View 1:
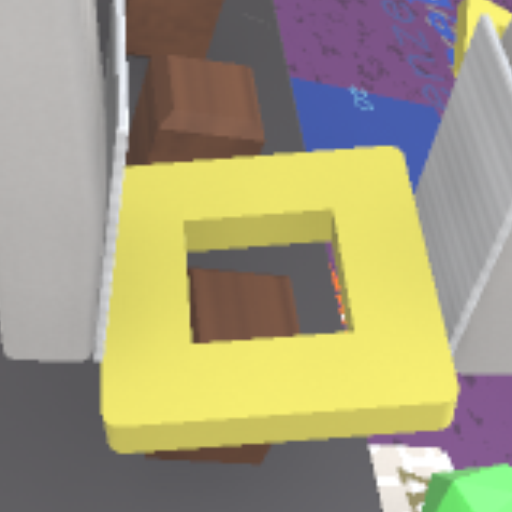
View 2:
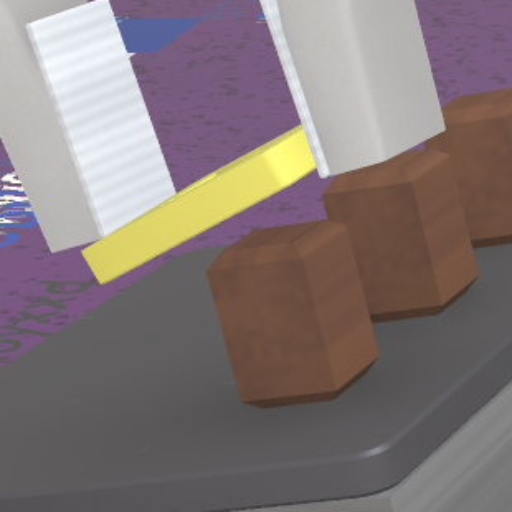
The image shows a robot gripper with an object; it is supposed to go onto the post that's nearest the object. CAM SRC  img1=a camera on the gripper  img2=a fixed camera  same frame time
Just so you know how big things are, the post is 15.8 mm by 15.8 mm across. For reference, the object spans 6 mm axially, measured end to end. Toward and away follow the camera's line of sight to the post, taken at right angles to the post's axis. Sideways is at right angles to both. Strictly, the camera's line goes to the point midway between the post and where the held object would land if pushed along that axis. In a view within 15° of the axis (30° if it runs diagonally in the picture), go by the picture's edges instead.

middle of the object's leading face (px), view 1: [265, 304]
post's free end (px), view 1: [242, 310]
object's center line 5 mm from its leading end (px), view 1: [264, 277]
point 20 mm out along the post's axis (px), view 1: [293, 198]
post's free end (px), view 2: [273, 235]
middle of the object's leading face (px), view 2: [251, 199]
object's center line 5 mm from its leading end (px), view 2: [233, 169]
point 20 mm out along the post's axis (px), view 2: [239, 103]
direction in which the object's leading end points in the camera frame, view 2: [0.48, 0.86, 0.16]
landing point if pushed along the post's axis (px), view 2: [263, 243]
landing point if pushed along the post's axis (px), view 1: [249, 338]

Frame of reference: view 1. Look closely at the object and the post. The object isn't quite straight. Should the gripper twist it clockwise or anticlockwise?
anticlockwise

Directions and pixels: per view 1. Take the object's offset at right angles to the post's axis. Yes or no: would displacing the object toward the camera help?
No

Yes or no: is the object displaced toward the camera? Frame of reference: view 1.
Yes

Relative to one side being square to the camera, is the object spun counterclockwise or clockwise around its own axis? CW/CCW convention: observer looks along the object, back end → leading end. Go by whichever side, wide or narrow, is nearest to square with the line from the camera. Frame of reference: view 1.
counterclockwise

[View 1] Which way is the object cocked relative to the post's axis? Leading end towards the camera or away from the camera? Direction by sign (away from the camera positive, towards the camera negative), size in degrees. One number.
+8
